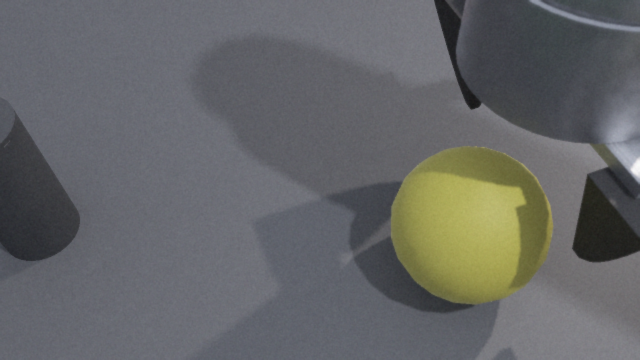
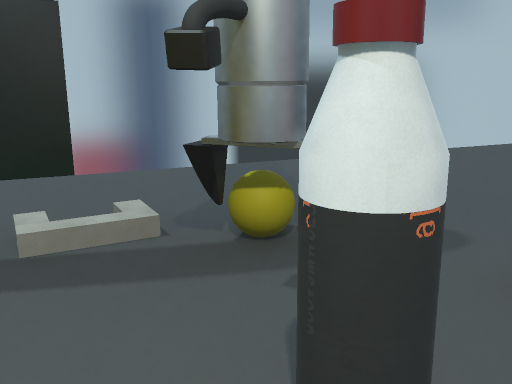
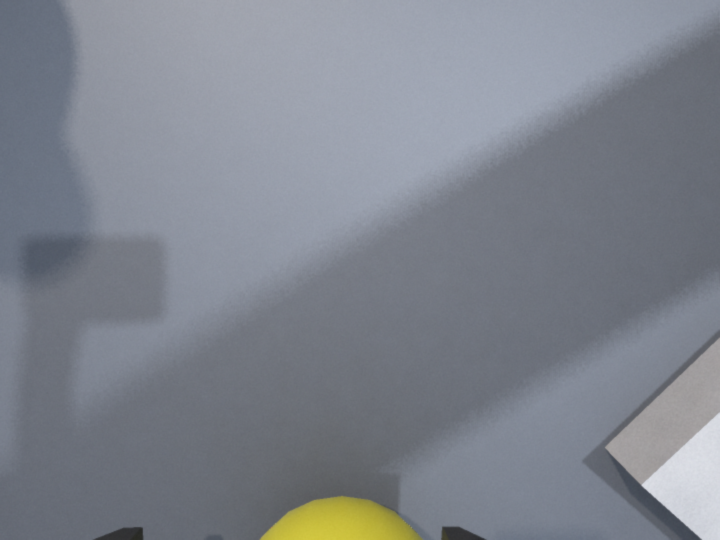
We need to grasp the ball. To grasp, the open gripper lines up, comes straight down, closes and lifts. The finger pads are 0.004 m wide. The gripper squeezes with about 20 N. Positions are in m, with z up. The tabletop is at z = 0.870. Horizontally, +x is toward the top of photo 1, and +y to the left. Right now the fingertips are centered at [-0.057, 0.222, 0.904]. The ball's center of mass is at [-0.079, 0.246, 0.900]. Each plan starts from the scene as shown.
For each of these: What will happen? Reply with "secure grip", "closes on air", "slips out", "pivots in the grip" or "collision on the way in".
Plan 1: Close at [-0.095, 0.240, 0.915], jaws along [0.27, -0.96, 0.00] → slips out
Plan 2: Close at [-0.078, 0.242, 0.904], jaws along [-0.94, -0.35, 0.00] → secure grip
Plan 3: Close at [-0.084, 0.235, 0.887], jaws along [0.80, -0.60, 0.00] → secure grip
